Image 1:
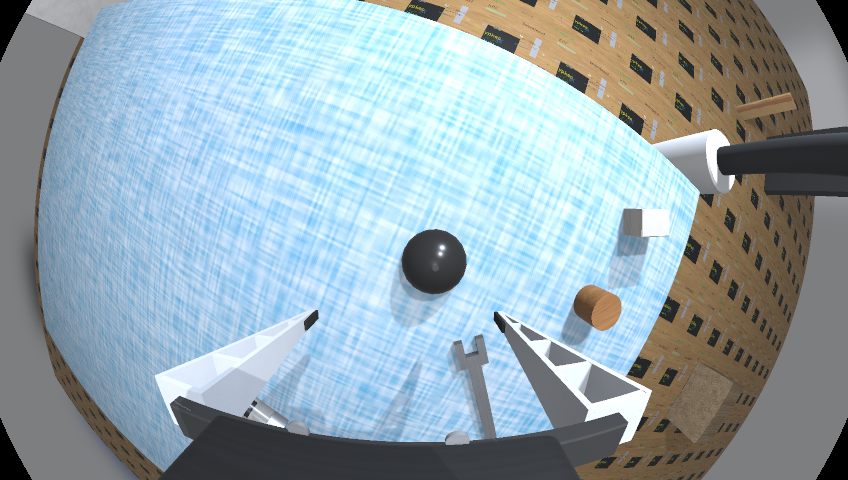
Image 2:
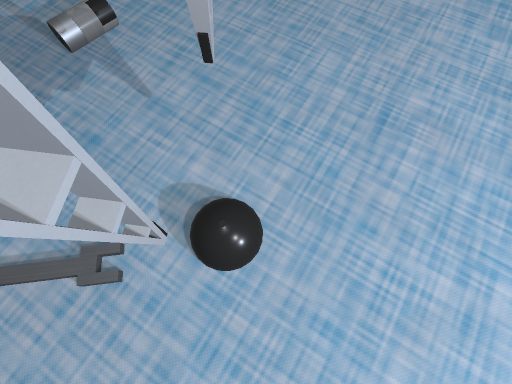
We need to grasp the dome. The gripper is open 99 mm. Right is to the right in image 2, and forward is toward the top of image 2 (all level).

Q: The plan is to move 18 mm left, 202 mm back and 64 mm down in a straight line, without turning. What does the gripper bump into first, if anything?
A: Nothing
